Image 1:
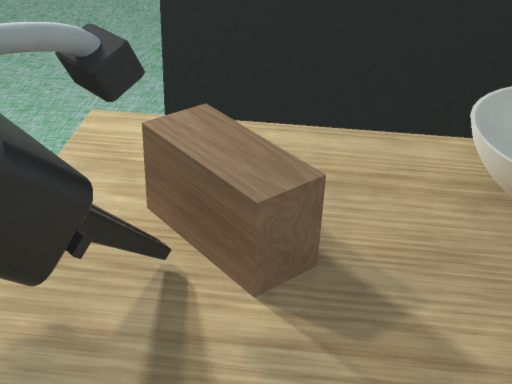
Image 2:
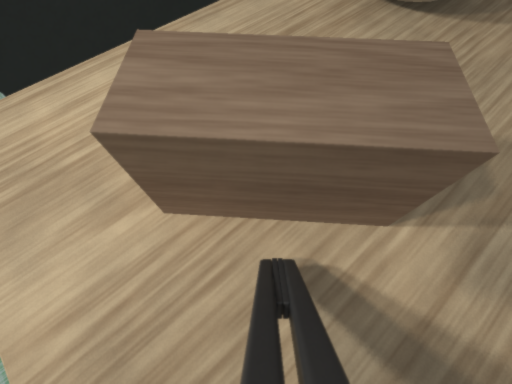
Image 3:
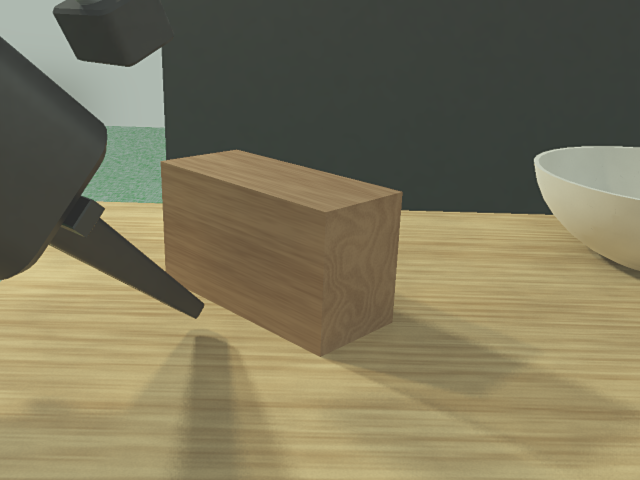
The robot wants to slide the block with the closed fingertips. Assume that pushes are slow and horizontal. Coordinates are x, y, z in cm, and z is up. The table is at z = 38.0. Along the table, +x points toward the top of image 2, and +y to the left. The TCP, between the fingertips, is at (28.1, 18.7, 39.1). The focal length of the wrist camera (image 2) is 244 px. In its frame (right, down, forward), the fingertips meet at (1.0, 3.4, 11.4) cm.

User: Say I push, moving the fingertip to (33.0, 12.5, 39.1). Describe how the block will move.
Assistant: It slides, and turns counterclockwise by about 20° (seen from above).

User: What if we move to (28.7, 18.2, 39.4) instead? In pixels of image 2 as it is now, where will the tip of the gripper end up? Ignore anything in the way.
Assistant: (288, 250)

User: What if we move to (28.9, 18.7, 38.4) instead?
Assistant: (275, 251)
